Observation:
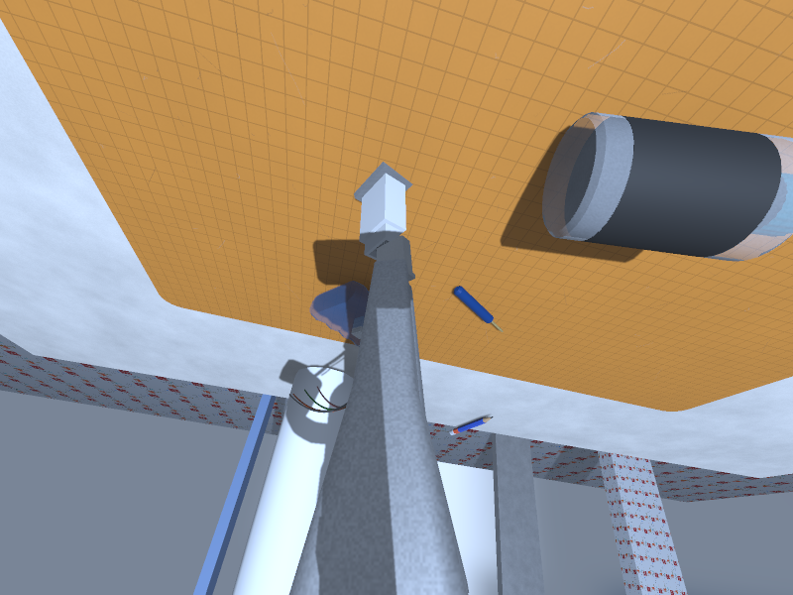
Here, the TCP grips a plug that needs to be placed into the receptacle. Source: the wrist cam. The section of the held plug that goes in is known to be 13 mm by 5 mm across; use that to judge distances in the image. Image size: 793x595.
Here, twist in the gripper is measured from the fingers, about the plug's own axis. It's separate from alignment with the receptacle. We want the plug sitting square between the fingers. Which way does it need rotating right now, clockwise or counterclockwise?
It needs rotating clockwise, by 29°.

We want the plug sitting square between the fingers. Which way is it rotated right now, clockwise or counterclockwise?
Right now it's rotated counterclockwise, by 29°.

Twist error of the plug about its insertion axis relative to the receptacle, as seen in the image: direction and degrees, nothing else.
clockwise 14°

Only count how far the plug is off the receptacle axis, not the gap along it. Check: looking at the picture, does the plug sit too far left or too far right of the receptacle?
Too far right

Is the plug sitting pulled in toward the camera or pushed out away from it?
Pulled in toward the camera, 17 mm.

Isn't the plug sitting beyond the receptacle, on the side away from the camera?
No

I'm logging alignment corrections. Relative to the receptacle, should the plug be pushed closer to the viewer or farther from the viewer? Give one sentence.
It should be pushed farther from the viewer.
